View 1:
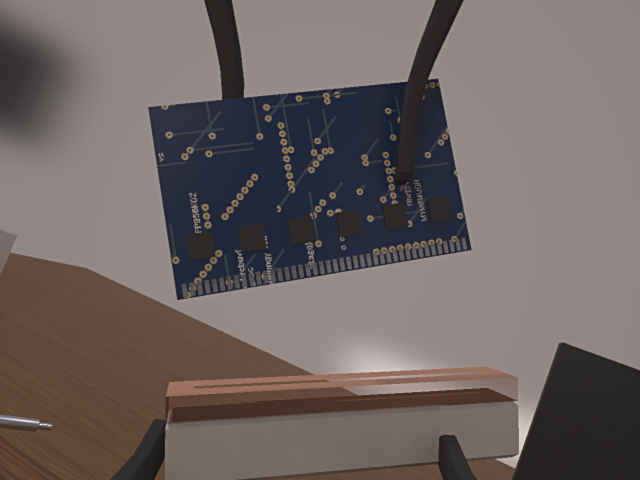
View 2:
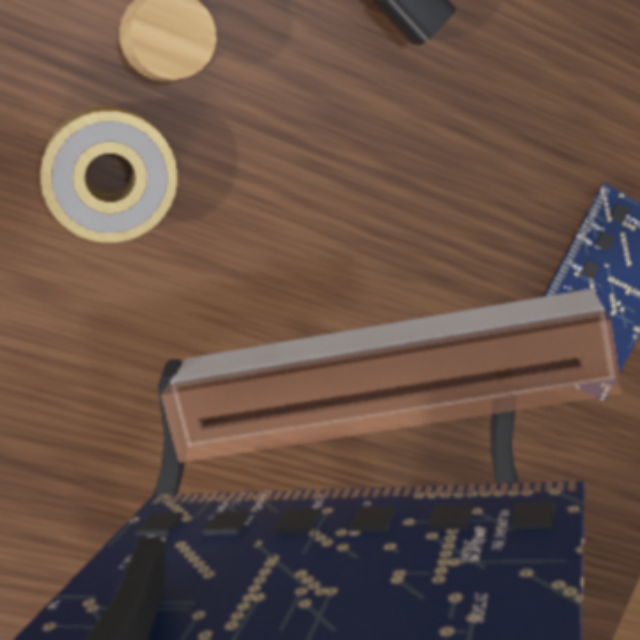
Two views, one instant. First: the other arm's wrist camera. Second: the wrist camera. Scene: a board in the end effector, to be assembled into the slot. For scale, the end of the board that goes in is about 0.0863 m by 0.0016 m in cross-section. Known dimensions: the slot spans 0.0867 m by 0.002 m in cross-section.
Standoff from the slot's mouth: 0.0312 m

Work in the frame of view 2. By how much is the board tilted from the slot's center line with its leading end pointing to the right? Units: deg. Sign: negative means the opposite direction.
+9.8

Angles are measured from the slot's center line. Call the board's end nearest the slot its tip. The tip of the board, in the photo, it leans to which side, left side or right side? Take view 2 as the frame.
right
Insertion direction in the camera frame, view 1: [0.00, 1.00, -0.04]

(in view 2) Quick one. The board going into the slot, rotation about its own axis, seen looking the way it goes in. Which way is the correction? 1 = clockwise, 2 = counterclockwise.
2

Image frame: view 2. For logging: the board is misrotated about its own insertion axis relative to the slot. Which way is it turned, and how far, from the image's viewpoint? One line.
clockwise 2.1 degrees
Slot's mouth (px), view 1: (346, 379)
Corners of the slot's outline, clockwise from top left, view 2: (206, 419), (572, 359), (574, 368), (209, 427)
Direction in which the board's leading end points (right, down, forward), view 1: [0.17, 0.98, -0.07]

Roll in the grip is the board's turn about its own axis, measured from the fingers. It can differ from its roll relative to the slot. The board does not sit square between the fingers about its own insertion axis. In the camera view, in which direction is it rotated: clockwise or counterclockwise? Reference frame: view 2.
Counterclockwise

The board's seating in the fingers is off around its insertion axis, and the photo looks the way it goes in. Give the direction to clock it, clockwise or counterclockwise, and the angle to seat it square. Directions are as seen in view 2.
clockwise, 13.6°
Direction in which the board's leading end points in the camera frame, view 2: [0.27, -0.18, 0.95]

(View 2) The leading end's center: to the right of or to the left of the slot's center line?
Left

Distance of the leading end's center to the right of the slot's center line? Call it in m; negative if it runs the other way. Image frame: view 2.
-0.0037
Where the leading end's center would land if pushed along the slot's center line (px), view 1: (332, 384)
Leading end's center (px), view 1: (332, 273)
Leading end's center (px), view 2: (353, 491)
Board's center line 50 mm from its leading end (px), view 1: (302, 104)
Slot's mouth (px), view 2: (385, 394)
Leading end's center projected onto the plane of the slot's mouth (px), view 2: (364, 421)

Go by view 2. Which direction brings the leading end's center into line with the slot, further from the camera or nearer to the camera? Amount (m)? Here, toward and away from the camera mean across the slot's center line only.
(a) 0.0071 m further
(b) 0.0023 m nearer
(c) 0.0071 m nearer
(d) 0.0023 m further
c
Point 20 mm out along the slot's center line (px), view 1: (346, 311)

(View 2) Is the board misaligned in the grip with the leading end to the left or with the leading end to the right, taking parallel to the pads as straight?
Right

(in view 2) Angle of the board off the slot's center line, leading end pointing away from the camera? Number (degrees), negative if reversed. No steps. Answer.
+0.7

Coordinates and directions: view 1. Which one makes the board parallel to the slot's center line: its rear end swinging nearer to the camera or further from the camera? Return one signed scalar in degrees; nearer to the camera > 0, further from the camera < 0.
+1.4

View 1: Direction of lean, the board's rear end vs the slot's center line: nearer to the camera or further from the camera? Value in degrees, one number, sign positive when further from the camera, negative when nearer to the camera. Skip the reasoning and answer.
+1.4

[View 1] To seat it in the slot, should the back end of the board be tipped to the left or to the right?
right
